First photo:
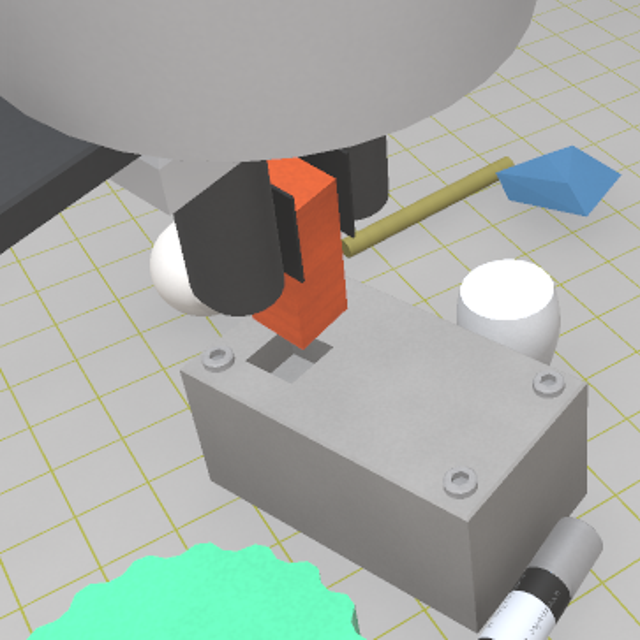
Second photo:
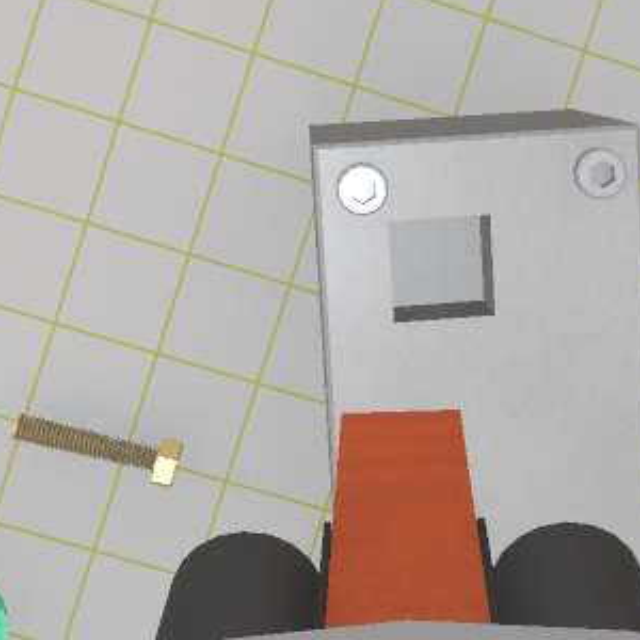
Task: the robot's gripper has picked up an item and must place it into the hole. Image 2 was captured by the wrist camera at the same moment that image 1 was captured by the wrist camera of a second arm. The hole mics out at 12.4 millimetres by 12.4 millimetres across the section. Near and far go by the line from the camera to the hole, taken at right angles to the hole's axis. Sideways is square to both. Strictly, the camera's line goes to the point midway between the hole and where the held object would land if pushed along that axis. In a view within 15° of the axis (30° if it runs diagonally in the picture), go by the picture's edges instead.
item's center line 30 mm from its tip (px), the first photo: (284, 194)
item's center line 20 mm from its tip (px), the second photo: (406, 590)

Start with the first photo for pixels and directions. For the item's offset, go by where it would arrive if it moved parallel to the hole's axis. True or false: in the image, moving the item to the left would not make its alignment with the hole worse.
True

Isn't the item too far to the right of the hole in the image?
Yes
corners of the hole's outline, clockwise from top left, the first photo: (245, 360), (287, 325), (333, 347), (291, 384)
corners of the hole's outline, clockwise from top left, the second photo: (388, 221), (490, 214), (495, 315), (393, 322)

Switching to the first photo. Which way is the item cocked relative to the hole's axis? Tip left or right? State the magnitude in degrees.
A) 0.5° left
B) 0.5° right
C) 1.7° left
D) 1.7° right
C

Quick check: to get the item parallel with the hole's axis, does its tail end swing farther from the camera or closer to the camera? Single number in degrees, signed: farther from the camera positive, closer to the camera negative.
9.7

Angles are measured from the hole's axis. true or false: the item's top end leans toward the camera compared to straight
true
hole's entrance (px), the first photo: (289, 353)
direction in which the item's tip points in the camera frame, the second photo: [0.01, -0.21, 0.98]
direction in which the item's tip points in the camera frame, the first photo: [-0.07, 0.69, 0.72]
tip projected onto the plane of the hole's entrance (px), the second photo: (383, 392)

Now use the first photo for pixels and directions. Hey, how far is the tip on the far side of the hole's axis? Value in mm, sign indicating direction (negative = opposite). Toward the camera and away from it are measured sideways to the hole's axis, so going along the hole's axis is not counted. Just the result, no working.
-16
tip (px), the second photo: (402, 465)
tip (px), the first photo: (300, 313)
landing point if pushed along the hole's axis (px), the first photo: (318, 406)
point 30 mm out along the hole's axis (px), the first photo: (266, 236)
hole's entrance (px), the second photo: (441, 268)
